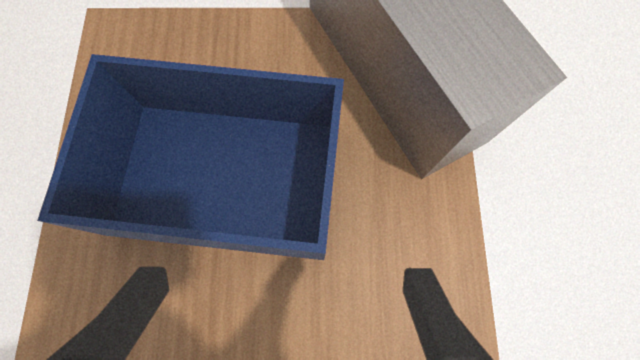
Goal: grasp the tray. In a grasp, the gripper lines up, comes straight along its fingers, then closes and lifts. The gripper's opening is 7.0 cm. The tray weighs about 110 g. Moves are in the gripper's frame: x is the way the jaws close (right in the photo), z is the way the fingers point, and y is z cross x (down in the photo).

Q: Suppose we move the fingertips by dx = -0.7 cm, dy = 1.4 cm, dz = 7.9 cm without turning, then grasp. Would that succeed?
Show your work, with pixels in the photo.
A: Open fingertips: (219, 212) and (354, 213)
Their height above the table: 3.6 cm
Way in: a finger hits the tray at (205, 239).
Answer: No.
